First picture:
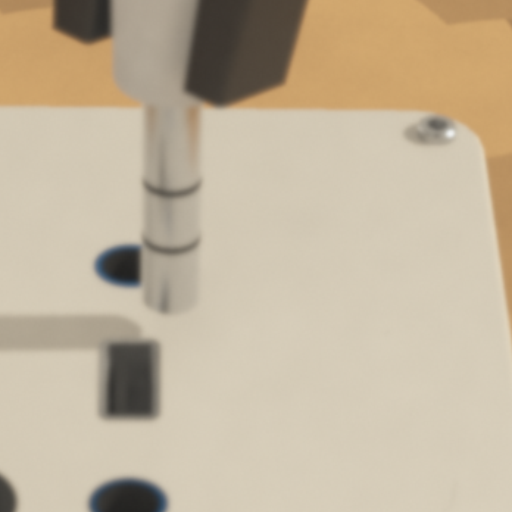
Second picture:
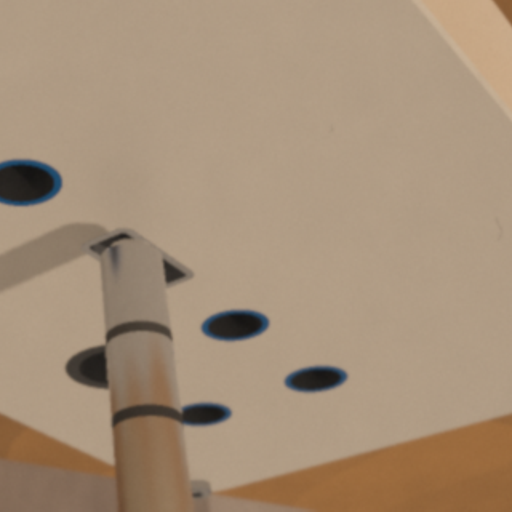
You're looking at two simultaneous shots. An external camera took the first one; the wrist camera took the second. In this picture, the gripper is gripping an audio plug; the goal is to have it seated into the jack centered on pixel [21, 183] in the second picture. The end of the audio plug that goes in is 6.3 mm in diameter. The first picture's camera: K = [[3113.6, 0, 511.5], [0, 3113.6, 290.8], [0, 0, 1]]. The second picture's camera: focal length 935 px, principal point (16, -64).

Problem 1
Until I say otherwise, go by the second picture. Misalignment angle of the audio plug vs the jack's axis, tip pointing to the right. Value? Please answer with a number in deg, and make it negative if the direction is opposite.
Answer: 0
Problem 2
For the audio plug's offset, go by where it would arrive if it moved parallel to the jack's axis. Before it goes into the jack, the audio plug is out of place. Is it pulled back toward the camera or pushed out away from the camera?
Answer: Pushed out
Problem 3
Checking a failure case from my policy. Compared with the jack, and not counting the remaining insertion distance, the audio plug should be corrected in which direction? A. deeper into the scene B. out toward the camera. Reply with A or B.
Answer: B
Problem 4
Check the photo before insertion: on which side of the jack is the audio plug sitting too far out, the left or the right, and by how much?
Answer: The right, 10.7 mm
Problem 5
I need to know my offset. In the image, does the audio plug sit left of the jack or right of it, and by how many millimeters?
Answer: Right of it, 10.7 mm
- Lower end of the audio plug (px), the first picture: (170, 303)
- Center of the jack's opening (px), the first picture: (130, 265)
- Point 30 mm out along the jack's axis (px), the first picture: (130, 42)
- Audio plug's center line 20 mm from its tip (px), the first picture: (172, 153)
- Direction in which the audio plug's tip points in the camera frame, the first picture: [-0.07, 0.79, 0.60]
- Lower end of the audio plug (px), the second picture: (129, 250)
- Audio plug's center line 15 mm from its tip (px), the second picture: (144, 401)
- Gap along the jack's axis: 3.9 mm
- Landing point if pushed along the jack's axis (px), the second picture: (126, 216)
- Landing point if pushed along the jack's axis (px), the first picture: (170, 331)
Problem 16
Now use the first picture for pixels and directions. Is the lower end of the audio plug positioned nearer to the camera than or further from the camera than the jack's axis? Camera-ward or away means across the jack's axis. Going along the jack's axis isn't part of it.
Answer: Nearer
